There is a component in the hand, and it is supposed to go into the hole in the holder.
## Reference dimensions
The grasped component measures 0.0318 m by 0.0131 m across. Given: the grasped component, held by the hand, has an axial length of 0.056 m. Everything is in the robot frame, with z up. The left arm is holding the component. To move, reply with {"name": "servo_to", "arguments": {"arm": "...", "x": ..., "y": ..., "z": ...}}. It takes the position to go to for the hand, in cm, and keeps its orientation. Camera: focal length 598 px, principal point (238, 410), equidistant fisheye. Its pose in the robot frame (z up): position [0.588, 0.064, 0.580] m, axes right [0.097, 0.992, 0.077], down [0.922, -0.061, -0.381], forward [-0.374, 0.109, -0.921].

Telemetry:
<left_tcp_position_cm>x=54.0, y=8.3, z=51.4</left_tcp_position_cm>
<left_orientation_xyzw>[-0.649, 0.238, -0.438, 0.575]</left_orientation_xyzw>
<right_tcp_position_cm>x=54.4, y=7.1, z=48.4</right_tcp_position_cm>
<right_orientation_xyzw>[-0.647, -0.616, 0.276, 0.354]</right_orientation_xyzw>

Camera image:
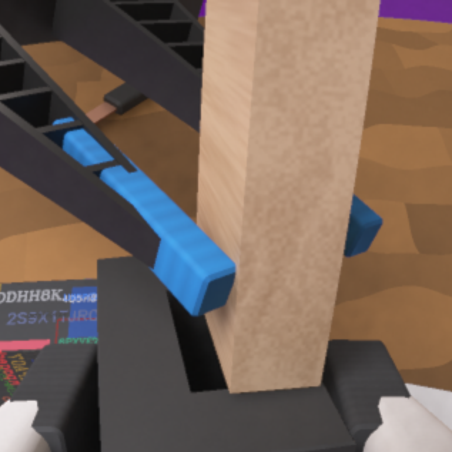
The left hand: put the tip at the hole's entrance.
{"name": "servo_to", "arguments": {"arm": "left", "x": 53.8, "y": 7.8, "z": 51.1}}
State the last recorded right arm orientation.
[-0.647, -0.616, 0.276, 0.354]
